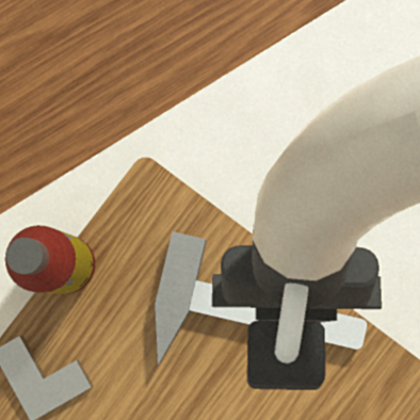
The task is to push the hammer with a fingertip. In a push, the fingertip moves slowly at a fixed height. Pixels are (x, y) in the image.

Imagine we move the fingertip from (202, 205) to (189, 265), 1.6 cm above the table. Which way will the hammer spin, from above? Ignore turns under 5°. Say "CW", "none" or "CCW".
none
